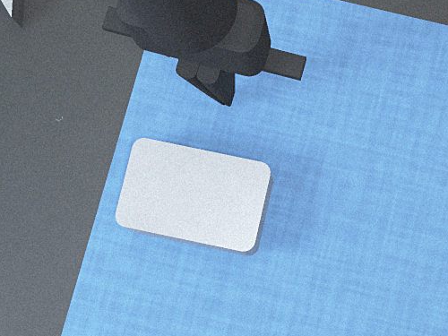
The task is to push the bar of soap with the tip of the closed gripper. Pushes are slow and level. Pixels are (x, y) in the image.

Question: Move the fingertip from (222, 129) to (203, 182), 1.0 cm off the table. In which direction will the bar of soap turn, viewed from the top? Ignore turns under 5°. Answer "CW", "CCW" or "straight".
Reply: straight
